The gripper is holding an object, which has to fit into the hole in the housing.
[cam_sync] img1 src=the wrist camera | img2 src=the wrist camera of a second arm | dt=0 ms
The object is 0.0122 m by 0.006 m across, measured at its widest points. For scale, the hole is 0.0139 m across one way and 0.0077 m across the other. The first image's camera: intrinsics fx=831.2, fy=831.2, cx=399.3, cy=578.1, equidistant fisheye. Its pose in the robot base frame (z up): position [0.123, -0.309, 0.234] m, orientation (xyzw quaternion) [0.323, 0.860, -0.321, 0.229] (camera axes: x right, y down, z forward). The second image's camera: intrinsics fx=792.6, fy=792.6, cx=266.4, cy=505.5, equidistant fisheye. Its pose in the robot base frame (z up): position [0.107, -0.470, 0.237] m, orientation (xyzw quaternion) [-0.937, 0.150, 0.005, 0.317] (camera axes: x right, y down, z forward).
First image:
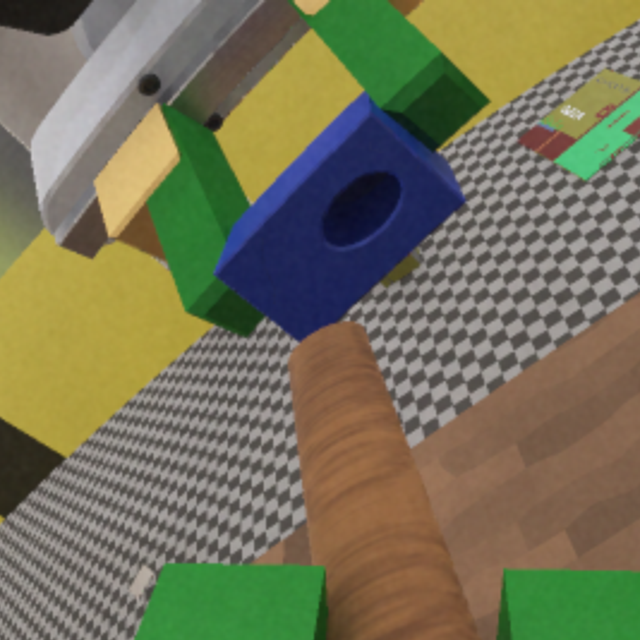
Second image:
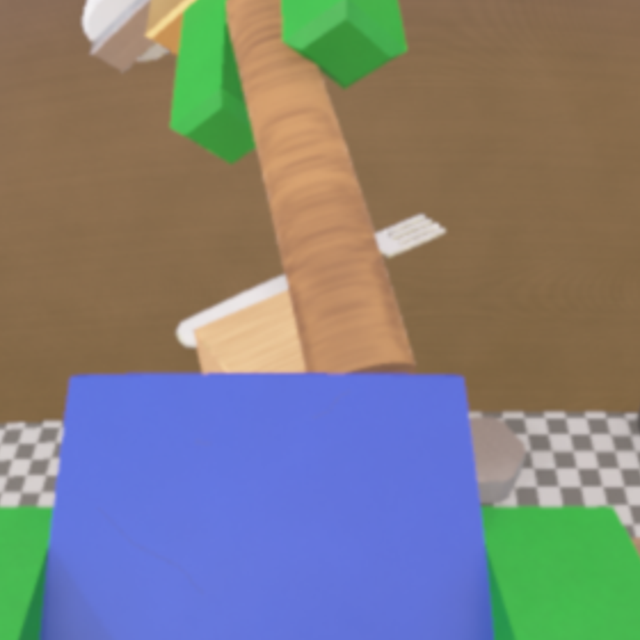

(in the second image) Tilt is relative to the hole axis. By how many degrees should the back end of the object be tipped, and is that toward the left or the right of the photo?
8°, toward the right.
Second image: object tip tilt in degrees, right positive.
8
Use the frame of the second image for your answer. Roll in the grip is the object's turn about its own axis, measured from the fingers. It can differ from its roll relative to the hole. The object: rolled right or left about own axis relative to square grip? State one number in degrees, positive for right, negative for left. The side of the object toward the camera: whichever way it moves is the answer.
28
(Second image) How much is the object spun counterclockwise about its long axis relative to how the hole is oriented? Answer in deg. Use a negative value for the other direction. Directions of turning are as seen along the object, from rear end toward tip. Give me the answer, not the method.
-18
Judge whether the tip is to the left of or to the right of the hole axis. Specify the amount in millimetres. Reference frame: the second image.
right, 15.6 mm
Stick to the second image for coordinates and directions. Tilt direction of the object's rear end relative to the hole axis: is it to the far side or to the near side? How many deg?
0 degrees
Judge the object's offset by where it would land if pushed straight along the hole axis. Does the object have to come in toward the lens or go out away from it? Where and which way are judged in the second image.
in
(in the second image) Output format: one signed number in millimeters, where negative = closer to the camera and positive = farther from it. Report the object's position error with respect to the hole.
8.9
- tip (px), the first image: x=326, y=348
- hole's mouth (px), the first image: x=361, y=211
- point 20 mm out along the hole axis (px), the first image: x=363, y=256
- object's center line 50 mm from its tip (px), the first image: x=373, y=542
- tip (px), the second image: x=363, y=382
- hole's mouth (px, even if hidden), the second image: x=210, y=425
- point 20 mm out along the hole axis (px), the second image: x=217, y=266
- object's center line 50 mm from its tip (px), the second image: x=289, y=109
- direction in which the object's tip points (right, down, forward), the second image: [0.15, 0.90, -0.41]
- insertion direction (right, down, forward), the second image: [0.00, 0.91, -0.41]
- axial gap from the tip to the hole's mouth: 10.3 mm
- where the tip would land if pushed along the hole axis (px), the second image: x=368, y=465
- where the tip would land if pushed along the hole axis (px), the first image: x=327, y=319
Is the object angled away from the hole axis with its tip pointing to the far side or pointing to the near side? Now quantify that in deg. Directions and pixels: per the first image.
far side, 6 degrees
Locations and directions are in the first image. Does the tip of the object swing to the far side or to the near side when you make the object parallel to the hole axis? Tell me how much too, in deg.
near side, 6 degrees
